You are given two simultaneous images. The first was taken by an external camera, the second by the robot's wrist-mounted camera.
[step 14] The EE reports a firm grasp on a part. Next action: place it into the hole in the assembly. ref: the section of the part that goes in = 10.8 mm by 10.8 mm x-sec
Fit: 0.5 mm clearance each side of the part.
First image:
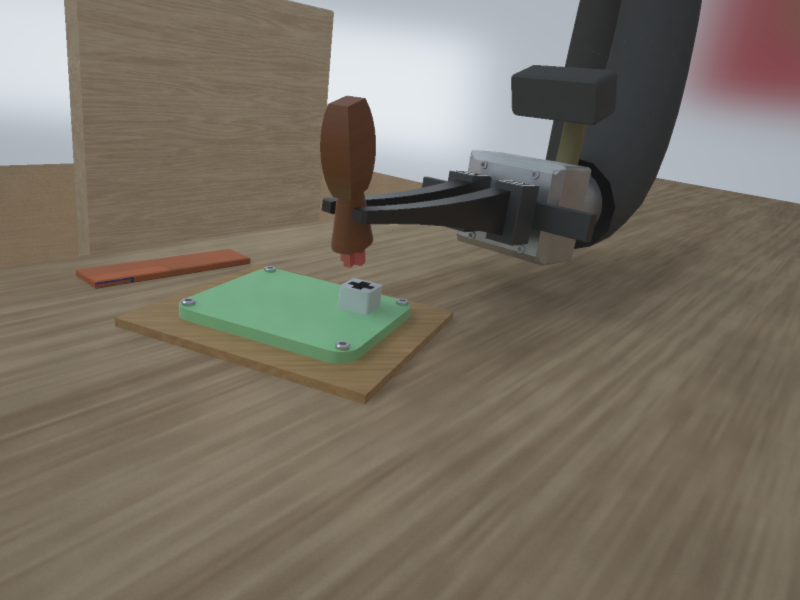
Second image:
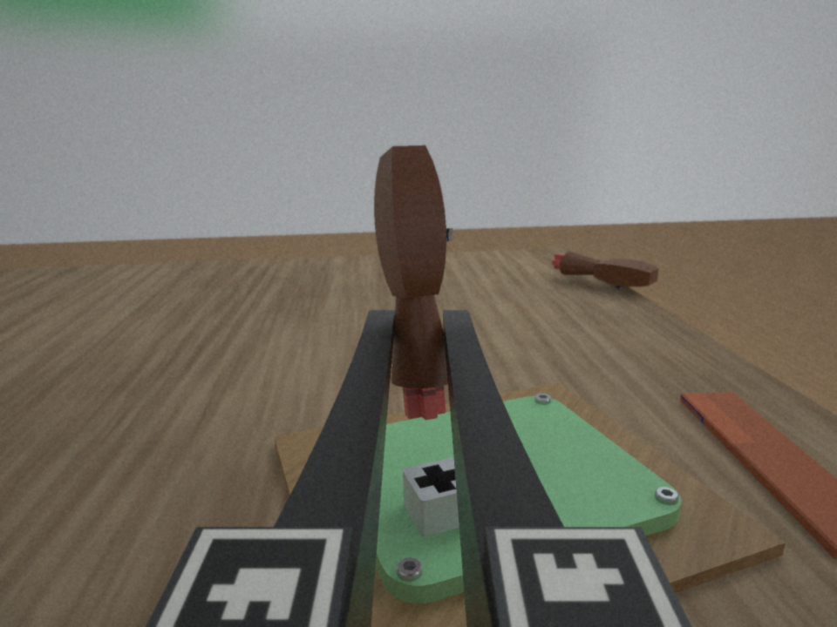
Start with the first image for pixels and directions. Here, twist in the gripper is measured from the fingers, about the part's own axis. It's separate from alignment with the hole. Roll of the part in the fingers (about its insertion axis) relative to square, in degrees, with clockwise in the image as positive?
-17°

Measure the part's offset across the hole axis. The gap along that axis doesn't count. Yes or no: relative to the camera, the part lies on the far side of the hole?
No

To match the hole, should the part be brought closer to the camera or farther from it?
Farther

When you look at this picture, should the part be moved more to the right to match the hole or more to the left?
right

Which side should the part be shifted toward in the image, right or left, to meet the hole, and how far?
Right, 5 mm

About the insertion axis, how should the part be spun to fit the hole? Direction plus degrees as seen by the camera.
CCW 3°

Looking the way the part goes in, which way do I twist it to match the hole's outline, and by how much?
Counterclockwise, 3°

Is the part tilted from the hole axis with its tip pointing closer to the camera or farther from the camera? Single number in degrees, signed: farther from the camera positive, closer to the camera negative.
13

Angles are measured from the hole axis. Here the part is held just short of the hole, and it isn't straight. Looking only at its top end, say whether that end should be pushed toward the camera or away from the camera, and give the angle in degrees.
Away from the camera, 13°

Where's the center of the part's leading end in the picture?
[353, 262]

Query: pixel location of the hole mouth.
[361, 285]

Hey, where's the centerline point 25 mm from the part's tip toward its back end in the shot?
[351, 210]

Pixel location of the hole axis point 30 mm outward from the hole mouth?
[367, 222]

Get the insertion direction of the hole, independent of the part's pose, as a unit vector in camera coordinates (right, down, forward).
[-0.12, 0.94, 0.33]

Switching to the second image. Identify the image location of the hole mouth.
[438, 478]

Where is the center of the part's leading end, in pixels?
[425, 415]

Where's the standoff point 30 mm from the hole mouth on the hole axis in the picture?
[438, 375]

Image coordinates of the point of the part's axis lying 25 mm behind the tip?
[417, 324]

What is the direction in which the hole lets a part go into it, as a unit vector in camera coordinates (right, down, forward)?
[0.02, 0.94, 0.33]

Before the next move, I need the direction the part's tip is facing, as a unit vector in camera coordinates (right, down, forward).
[0.09, 0.99, 0.10]

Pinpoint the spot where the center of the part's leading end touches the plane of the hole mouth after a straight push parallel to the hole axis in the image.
[426, 457]

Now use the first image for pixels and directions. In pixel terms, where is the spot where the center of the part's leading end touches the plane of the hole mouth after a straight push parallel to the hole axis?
[350, 290]

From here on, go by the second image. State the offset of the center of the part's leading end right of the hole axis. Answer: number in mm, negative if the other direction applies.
-3

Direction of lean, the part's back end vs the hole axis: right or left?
Left

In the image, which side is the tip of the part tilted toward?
Right
